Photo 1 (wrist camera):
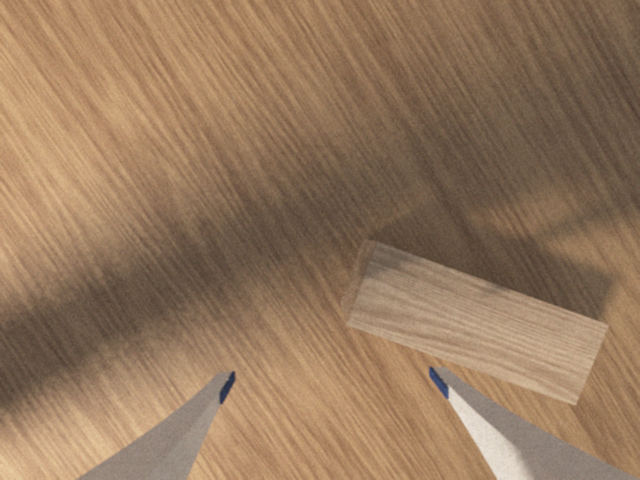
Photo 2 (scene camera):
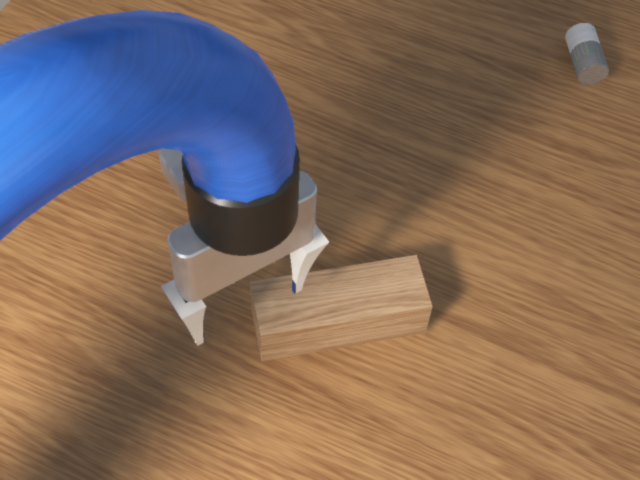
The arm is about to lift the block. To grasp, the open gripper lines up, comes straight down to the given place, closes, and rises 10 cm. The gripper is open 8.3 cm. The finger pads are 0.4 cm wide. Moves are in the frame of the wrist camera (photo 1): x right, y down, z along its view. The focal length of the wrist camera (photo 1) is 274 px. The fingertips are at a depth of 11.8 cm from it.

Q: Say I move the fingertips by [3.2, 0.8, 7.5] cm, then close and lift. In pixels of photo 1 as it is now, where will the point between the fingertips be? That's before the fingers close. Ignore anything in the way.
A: [372, 332]

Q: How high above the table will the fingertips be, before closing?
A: 2.5 cm

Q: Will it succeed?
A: No
